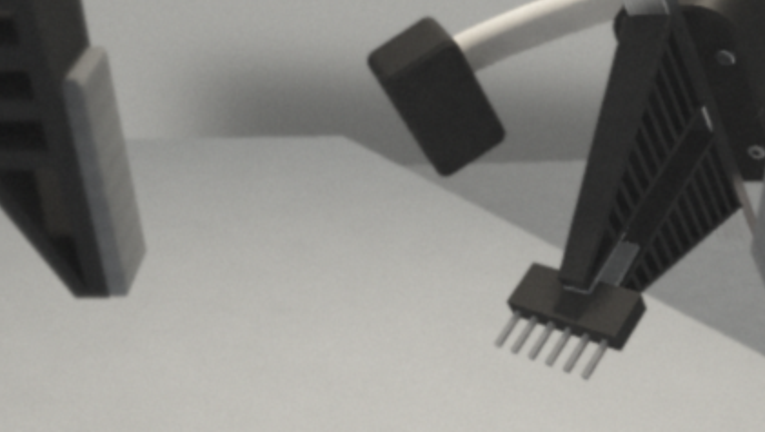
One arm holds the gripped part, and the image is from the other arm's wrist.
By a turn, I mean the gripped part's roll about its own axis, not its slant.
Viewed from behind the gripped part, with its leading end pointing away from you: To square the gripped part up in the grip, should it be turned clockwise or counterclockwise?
Clockwise

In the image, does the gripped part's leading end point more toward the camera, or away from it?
Toward

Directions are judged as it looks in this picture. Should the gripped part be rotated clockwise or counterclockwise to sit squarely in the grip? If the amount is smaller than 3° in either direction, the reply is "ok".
Counterclockwise

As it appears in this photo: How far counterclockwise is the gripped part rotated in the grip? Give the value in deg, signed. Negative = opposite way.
-5

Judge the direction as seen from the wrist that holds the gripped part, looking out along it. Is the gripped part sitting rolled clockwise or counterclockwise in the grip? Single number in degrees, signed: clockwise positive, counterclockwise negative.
-5
